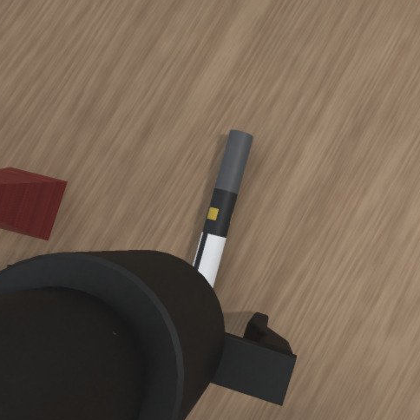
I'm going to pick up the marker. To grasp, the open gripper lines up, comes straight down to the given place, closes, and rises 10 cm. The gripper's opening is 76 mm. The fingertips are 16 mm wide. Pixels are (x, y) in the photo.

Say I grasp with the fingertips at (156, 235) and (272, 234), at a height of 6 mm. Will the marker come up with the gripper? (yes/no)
no
